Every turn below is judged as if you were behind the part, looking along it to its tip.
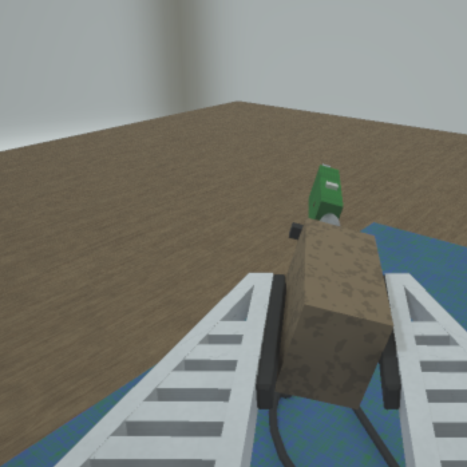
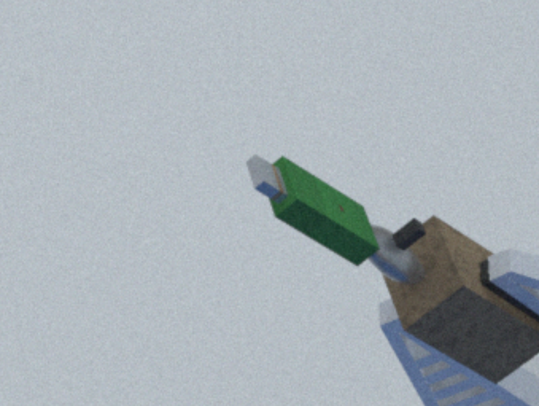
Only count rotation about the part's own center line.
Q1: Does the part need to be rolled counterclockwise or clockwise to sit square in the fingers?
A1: Counterclockwise
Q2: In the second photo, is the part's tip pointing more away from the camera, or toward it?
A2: Toward
